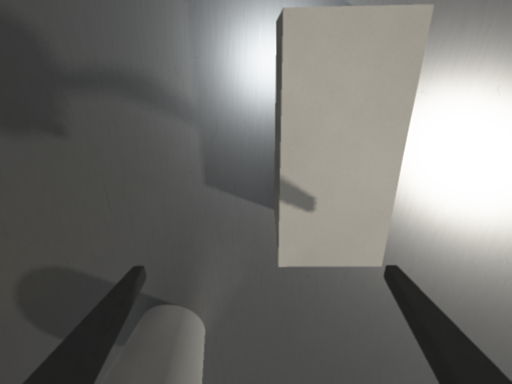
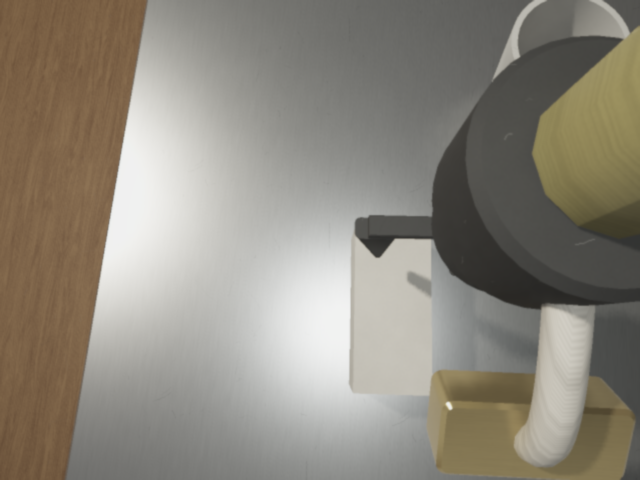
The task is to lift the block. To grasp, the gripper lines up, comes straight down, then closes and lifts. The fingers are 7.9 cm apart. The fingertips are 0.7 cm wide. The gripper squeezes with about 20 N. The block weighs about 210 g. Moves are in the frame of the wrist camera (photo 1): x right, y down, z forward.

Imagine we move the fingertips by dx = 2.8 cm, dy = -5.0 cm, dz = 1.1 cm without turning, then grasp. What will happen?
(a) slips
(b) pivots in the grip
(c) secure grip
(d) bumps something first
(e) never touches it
c
